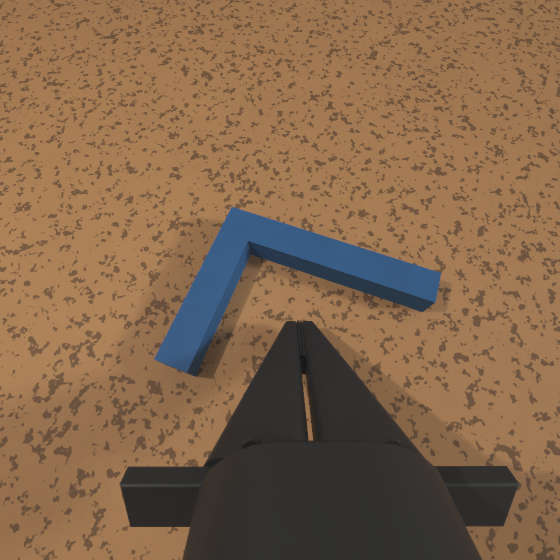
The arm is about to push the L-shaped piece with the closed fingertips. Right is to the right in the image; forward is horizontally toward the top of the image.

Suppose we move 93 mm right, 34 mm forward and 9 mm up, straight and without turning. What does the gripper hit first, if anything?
The L-shaped piece
